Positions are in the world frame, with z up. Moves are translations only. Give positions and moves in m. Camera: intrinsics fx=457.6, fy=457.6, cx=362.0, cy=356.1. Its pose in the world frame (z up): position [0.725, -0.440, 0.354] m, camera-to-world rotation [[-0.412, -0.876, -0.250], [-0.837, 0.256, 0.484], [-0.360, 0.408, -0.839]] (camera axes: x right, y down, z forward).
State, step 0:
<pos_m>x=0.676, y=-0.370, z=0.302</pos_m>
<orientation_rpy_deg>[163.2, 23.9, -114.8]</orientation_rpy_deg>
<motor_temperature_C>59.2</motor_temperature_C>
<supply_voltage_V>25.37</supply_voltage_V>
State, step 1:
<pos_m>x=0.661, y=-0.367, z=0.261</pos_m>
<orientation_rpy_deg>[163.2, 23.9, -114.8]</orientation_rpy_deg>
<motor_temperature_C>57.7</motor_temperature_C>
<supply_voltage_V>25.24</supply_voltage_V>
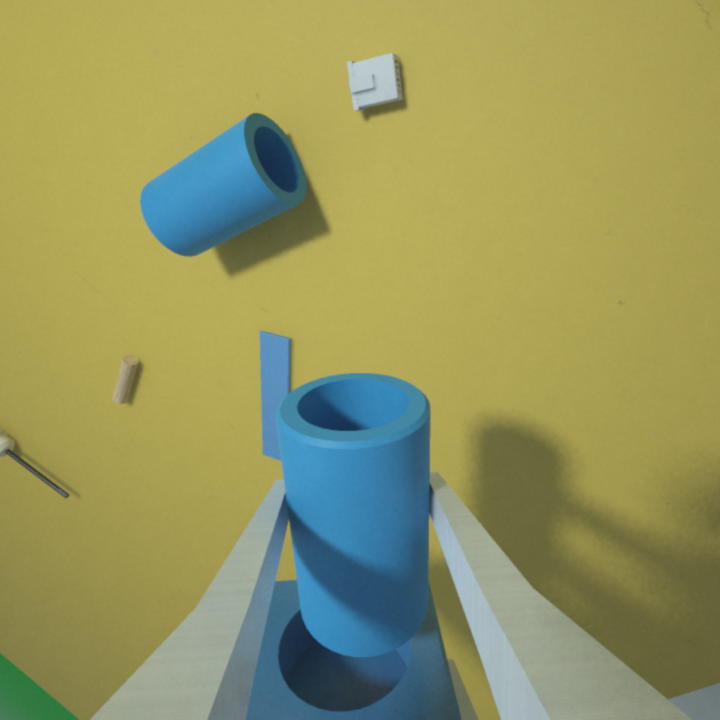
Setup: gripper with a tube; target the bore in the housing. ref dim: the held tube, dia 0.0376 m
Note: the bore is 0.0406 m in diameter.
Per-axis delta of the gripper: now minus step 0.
x=-0.015, y=0.003, z=-0.041
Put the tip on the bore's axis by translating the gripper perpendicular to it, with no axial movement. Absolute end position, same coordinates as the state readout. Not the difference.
x=0.663, y=-0.362, z=0.264
